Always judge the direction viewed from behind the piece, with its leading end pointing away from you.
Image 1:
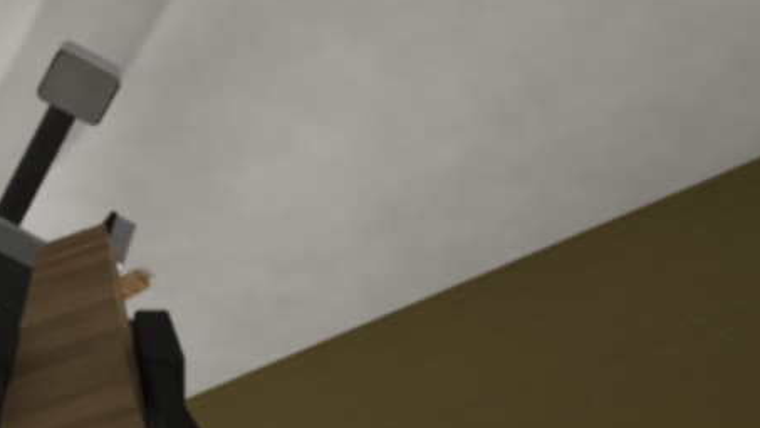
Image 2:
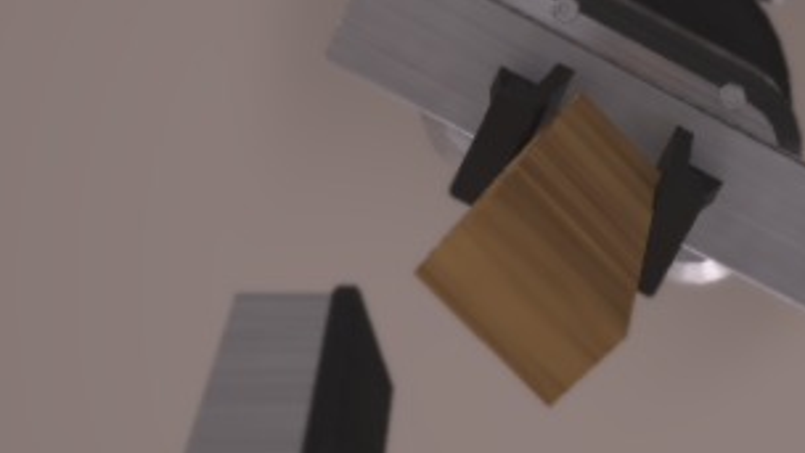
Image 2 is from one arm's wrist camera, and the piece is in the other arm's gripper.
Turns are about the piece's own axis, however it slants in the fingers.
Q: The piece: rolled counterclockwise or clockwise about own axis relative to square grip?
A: Counterclockwise

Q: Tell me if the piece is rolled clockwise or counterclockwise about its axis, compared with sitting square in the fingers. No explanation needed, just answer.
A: Counterclockwise
